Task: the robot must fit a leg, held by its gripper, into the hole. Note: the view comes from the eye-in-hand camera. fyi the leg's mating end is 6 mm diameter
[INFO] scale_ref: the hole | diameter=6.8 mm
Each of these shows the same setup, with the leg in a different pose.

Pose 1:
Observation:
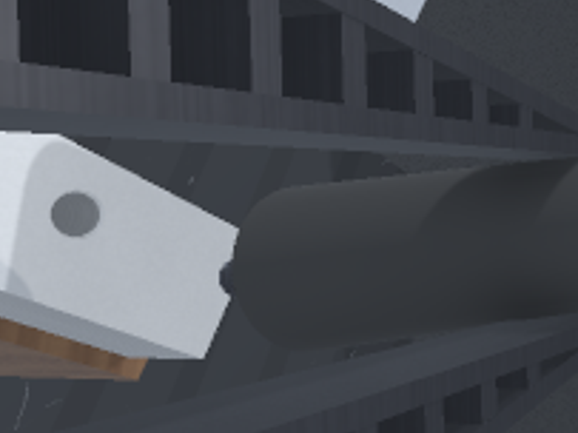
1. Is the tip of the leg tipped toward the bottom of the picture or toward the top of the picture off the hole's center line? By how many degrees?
5.9° down
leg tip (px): [236, 278]
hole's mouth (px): [78, 214]

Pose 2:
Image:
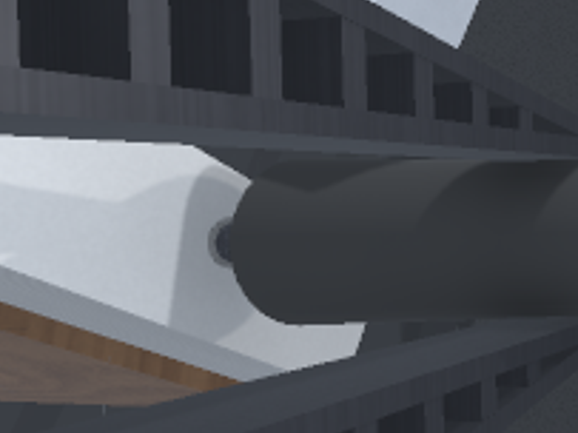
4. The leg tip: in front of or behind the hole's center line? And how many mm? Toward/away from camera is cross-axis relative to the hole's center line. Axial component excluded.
0.0 mm
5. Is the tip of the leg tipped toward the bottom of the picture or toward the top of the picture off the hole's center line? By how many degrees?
0.0°
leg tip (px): [232, 242]
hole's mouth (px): [232, 242]

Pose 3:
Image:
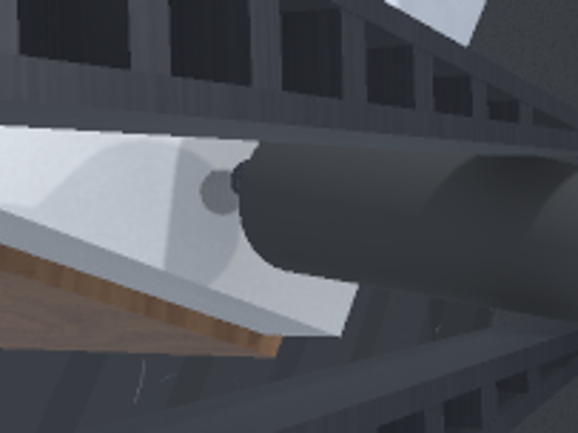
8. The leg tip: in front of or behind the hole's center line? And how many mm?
1.9 mm in front
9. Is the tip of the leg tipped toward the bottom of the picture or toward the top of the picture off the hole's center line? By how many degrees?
10.5° up
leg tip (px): [247, 178]
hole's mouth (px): [224, 192]

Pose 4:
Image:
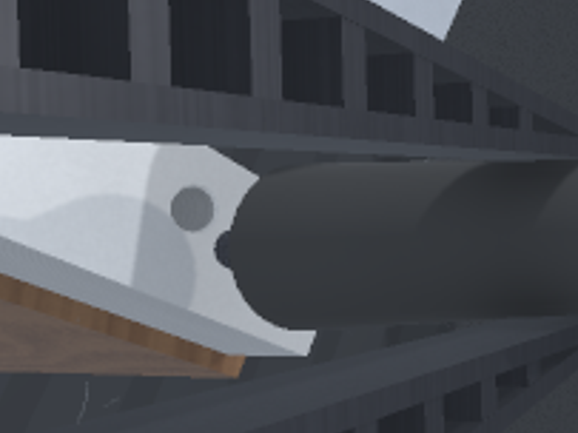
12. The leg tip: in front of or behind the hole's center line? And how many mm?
2.8 mm in front
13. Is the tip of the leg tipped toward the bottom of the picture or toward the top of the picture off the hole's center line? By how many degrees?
1.1° down
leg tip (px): [231, 249]
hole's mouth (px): [195, 209]

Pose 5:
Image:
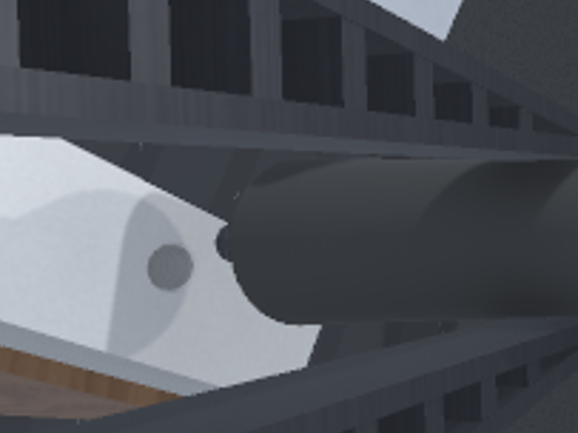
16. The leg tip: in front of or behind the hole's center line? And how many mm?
0.2 mm in front
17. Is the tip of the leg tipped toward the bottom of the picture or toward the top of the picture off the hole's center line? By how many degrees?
0.3° down
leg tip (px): [232, 242]
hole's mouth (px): [173, 267]

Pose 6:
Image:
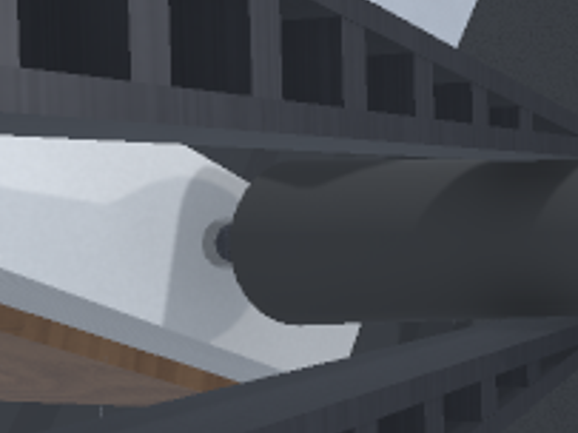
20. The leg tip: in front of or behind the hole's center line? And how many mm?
0.3 mm in front
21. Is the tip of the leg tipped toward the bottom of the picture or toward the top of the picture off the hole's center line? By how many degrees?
0.0°
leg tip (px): [232, 242]
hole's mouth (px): [226, 243]

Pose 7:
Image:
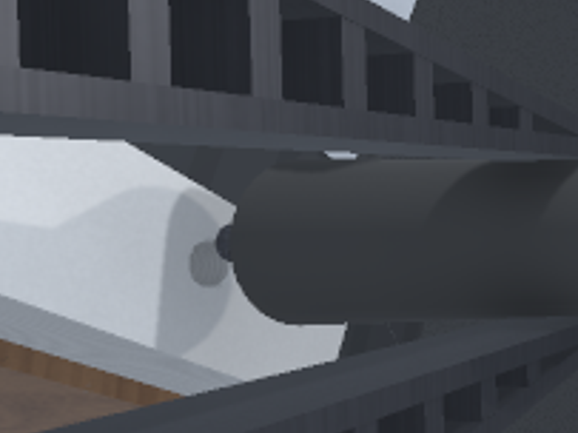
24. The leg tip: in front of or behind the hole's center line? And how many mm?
0.3 mm in front
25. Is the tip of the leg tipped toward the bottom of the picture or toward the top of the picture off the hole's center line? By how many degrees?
2.7° up
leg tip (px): [232, 242]
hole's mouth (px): [212, 263]

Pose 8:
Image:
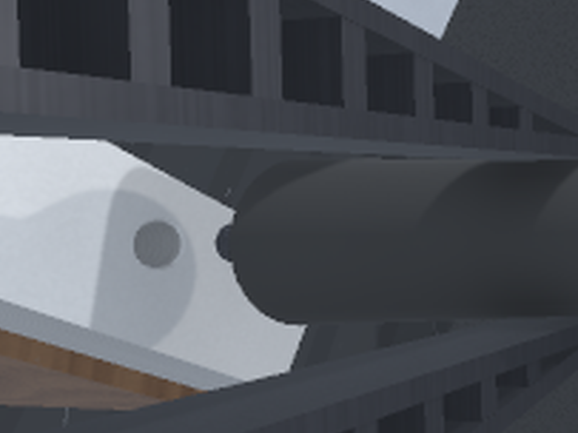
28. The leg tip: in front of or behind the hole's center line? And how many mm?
2.6 mm behind
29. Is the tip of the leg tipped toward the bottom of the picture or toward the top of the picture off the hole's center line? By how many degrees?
0.0°
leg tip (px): [232, 242]
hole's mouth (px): [160, 244]
